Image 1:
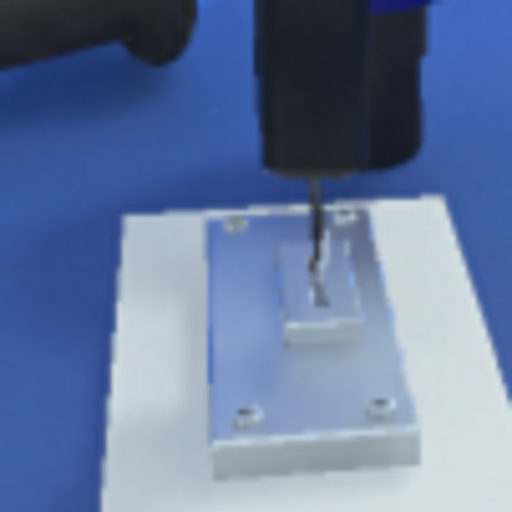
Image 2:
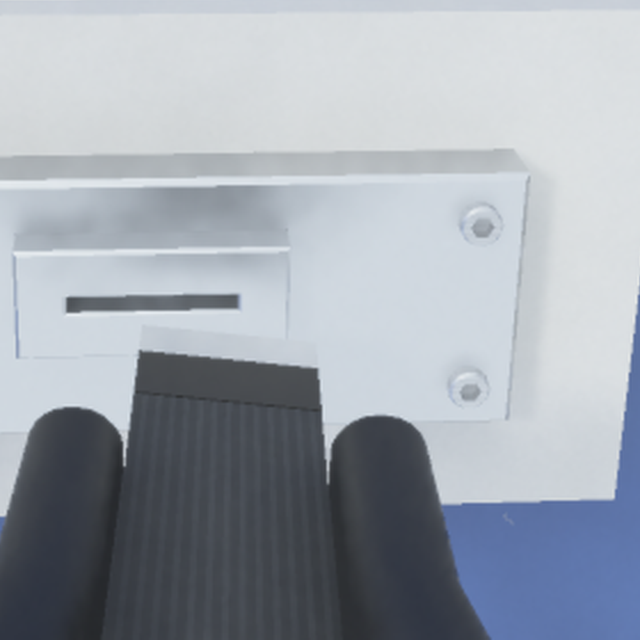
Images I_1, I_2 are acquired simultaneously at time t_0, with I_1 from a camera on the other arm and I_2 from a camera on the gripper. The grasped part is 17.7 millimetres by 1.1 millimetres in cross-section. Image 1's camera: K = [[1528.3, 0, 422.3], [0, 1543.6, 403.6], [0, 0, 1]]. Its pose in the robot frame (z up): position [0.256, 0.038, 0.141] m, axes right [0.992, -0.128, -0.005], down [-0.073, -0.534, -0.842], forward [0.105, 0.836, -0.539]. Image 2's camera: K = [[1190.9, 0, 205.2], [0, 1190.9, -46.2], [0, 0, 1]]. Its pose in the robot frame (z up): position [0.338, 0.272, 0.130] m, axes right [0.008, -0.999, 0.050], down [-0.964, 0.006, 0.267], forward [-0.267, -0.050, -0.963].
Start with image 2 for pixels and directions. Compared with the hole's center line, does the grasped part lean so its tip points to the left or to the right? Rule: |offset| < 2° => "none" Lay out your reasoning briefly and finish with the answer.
Tip at (228, 337)
30 mm back along its center line: (224, 580)
If it were straight, that would be at (255, 561)
The difference has a component of 31.7 px to the left
At about 12.91 px/mm, that's 31.7 / 12.91 = 2.5 mm
Its back end leans asin(2.5 / 30) = 5° that way, so its tip points to the right
=> Right
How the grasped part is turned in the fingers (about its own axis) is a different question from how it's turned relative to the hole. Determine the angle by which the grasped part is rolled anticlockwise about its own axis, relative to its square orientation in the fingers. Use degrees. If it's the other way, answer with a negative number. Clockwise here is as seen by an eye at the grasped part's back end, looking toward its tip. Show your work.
Across its tip, its midline runs from (141, 329) to (315, 346)
Square in the fingers, that would run from (141, 335) to (315, 340)
So it's rolled about 5° clockwise
=> -5
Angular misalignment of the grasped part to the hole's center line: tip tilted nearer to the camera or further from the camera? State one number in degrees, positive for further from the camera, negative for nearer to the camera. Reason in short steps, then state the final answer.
If it were straight, the grasped part would be seen about 34° from end-on
It's seen about 37° from end-on
Its back end leans 37 - 34 = 3° further from the camera, so its tip points nearer to the camera
=> -3
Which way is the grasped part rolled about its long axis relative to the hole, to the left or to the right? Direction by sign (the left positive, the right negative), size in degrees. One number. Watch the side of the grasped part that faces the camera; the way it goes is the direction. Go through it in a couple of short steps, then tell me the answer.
Across its tip, its midline runs from (141, 329) to (315, 346)
Matched to the hole, that would run from (141, 335) to (315, 340)
So it's rolled about 5° to the right
=> -5
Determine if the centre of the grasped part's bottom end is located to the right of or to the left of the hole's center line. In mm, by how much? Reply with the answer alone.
Right, 7.7 mm
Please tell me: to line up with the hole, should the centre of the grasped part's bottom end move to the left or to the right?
Left
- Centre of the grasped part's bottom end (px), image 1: (322, 261)
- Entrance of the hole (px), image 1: (317, 280)
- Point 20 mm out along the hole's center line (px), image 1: (312, 171)
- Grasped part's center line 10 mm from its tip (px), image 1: (316, 204)
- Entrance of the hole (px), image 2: (152, 305)
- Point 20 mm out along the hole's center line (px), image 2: (154, 425)
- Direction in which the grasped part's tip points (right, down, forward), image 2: [0.03, -0.32, 0.95]
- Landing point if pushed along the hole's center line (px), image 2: (223, 298)
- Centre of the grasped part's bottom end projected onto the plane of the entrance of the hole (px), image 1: (324, 301)
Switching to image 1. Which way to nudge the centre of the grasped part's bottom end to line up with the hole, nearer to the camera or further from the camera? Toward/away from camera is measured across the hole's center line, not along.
Further
